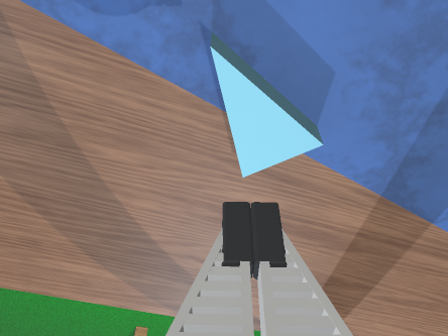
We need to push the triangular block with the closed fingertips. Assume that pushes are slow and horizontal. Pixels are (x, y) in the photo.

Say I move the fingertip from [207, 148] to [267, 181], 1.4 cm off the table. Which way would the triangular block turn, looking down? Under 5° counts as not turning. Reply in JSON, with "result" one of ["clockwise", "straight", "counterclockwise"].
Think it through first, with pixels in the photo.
In the photo, it goes mostly right.
The center of mass is at [260, 119].
The push's line passes below the center of mass.
Pushing right, below the center of mass, turns it counterclockwise.
Answer: {"result": "counterclockwise"}
